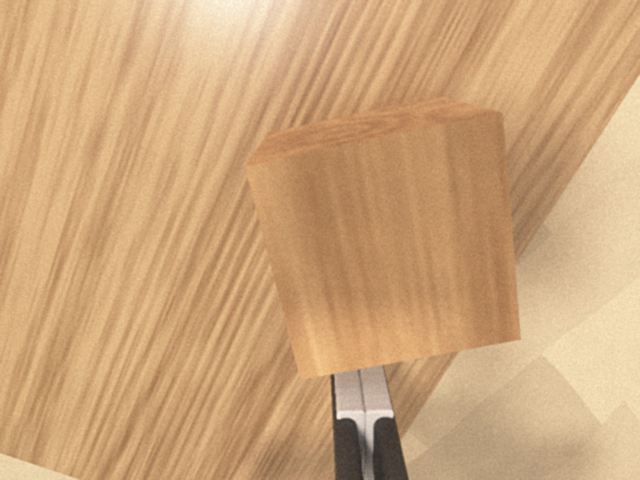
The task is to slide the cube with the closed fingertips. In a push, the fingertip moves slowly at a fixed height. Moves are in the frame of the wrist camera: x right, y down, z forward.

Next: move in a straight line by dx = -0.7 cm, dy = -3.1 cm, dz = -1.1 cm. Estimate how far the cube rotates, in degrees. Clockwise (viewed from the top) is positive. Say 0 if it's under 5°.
21
